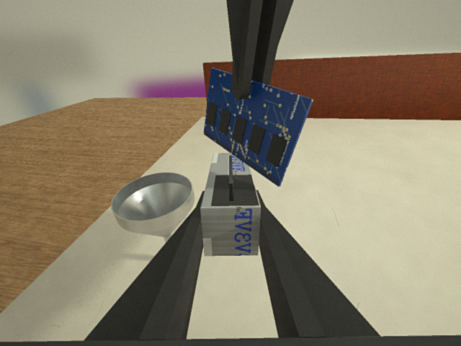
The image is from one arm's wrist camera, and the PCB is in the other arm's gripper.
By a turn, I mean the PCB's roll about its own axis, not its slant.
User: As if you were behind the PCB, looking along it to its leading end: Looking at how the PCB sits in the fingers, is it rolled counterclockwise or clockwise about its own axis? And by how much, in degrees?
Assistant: counterclockwise, 19 degrees

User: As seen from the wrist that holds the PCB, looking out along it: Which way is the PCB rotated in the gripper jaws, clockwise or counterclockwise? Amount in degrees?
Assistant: counterclockwise, 19 degrees

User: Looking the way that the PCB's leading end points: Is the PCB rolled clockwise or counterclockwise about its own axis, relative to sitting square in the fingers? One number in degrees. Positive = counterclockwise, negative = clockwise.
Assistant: +19

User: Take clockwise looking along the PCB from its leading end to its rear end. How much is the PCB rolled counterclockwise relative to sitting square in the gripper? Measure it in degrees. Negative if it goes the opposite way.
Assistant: -19
